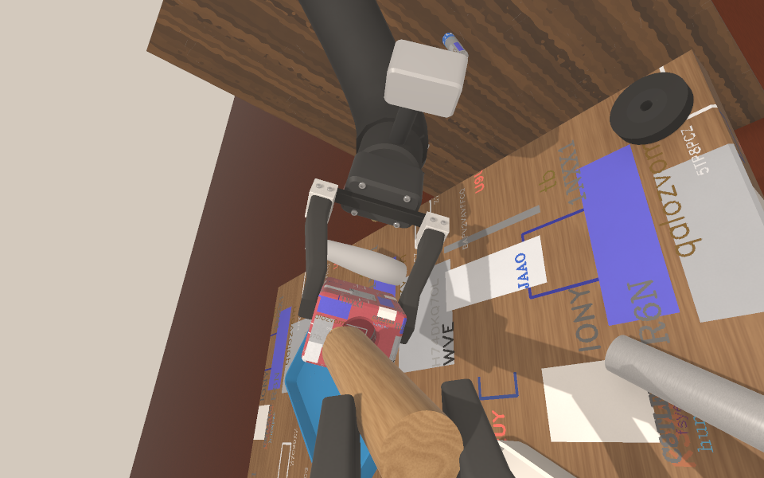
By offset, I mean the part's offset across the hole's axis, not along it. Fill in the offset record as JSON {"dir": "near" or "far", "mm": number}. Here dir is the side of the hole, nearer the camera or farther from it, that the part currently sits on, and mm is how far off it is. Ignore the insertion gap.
{"dir": "far", "mm": 1.7}
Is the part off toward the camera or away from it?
away
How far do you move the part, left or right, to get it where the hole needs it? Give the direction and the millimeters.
9.5 mm right
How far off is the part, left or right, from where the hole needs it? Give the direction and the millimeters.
9.5 mm left
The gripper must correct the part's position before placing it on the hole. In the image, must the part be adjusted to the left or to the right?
To the right
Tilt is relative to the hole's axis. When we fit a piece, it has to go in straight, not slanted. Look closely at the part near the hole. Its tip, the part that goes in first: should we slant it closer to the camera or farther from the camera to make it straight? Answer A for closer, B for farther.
A
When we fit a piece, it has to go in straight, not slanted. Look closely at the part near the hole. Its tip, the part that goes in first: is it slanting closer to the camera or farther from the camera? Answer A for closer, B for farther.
B
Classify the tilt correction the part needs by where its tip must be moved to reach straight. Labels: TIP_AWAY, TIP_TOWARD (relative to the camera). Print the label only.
TIP_TOWARD
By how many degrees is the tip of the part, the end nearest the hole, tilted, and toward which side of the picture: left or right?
10° to the left
